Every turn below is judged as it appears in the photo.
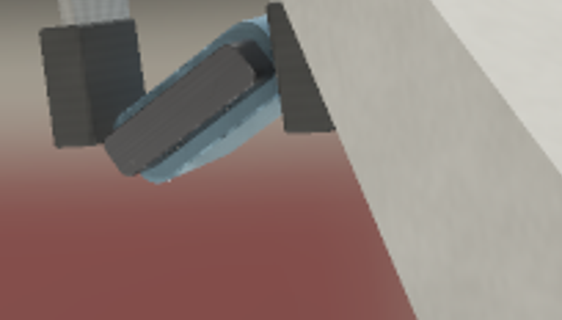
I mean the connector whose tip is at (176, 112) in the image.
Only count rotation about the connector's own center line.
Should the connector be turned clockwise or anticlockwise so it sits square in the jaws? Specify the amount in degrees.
Clockwise, 30 deg
